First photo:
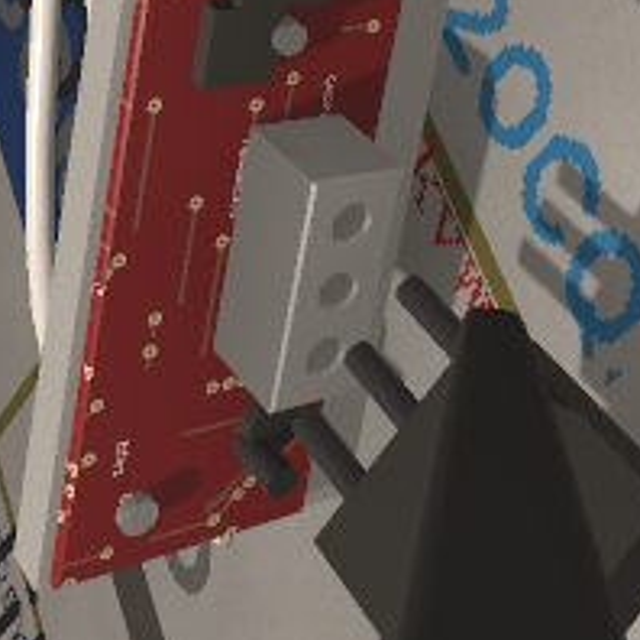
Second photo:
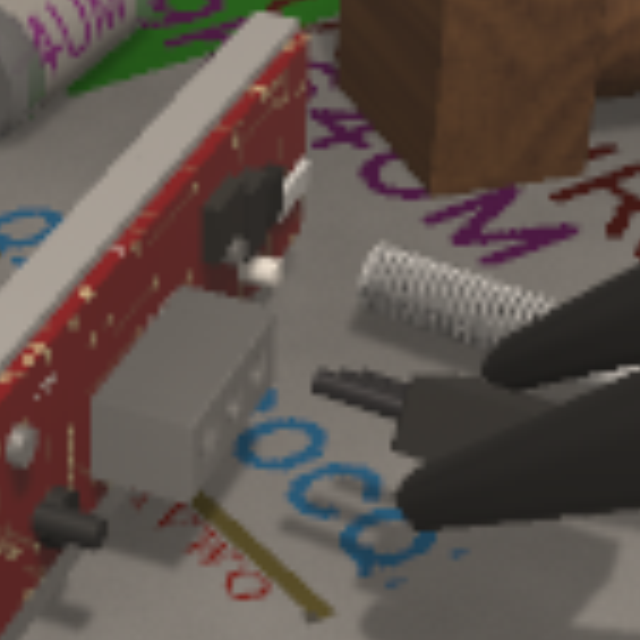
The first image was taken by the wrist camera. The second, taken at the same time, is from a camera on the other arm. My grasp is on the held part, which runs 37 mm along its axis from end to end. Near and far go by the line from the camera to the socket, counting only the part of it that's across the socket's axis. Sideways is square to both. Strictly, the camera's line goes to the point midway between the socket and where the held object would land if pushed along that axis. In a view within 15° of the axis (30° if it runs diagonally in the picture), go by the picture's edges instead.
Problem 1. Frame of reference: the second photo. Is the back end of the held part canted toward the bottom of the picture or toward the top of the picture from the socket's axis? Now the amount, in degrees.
3° down
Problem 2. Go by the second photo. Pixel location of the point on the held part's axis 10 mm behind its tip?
(415, 405)
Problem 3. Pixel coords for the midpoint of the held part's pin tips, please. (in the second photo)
(339, 381)
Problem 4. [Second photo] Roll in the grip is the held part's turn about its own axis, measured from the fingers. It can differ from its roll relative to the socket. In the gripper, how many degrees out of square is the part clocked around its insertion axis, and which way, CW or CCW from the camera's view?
32° CW
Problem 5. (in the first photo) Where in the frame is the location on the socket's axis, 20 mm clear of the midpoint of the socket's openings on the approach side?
(447, 399)
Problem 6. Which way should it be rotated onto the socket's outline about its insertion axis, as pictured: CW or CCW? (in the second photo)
CCW
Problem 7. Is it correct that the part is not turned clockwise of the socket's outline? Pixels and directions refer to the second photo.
No
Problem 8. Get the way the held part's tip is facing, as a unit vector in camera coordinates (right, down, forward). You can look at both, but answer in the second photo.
[-0.87, -0.32, 0.38]
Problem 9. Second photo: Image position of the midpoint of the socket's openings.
(235, 404)
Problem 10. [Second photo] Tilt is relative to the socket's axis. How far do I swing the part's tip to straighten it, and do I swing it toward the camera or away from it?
4°, toward the camera
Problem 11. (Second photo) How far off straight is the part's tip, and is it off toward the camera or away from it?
4°, away from the camera
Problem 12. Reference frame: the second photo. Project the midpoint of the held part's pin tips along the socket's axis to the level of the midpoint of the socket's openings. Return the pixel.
(242, 355)
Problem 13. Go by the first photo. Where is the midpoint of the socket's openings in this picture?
(338, 292)
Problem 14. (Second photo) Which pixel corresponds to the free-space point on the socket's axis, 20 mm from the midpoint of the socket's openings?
(388, 446)
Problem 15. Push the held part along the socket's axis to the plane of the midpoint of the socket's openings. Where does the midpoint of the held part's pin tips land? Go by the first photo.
(292, 287)
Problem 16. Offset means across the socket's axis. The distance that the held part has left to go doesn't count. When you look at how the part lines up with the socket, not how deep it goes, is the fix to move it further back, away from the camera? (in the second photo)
Yes
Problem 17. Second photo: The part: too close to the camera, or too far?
Too close
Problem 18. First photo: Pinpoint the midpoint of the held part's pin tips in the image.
(357, 354)
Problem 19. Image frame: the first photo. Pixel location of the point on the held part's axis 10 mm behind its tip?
(413, 421)
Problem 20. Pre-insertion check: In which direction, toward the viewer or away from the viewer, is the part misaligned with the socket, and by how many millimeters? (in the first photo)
Toward the viewer, 5.6 mm
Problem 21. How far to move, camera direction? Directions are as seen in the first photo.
5.6 mm away from the camera.
